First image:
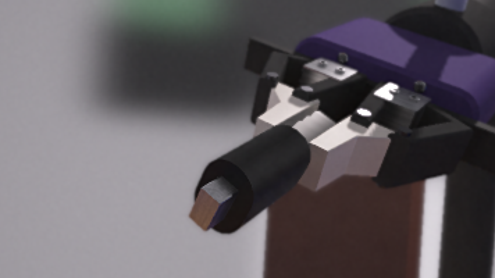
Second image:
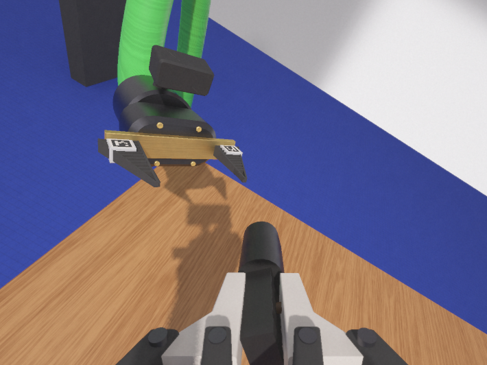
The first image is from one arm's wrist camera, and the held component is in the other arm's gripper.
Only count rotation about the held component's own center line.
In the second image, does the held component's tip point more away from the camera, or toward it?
away
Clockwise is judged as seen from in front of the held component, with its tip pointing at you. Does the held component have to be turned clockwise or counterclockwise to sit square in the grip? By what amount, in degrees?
counterclockwise, 14°
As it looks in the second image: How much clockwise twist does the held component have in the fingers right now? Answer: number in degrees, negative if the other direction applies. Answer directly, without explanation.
-14
